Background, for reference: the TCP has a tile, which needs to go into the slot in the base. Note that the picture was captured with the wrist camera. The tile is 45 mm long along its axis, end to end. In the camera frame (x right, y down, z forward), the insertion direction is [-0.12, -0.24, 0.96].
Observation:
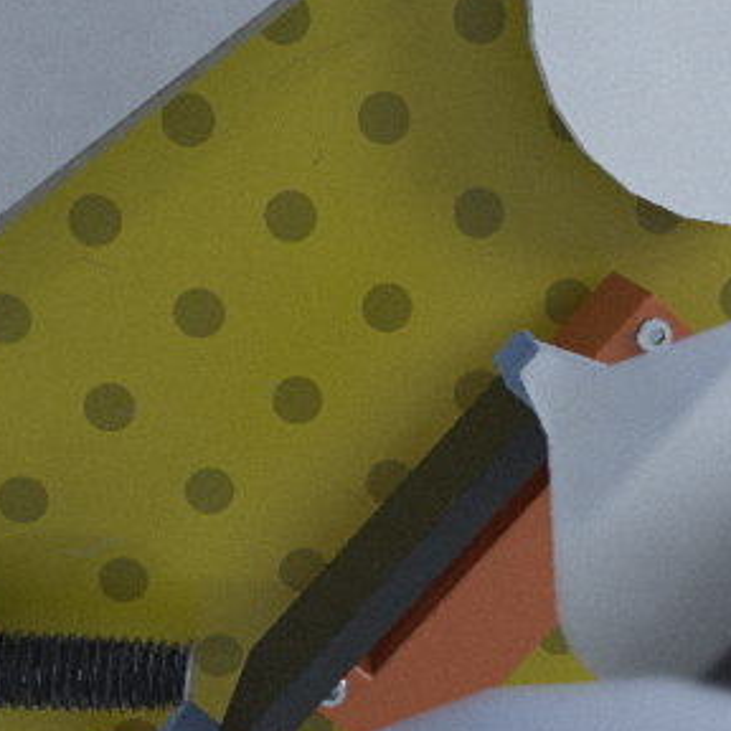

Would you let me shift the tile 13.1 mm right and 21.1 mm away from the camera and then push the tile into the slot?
Not yet. Swing the tile's rear end 5 degrees right and 7 degrees away from the camera, pivoting on its leading end. Then make that move, and push it straight in.
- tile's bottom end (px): [387, 517]
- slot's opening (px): [475, 547]
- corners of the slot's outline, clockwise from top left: [583, 411], [602, 428], [372, 678], [352, 664]
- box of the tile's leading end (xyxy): [249, 360, 531, 667]
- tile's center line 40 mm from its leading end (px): [377, 604]
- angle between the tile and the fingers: 0 degrees
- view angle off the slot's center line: 25 degrees
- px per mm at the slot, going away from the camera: 4.8
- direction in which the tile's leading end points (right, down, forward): [0.00, -0.15, 0.99]
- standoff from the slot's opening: 23.7 mm
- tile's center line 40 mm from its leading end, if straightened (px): [413, 629]
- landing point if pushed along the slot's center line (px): [377, 470]
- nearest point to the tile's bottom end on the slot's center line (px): [498, 602]
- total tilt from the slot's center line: 8 degrees
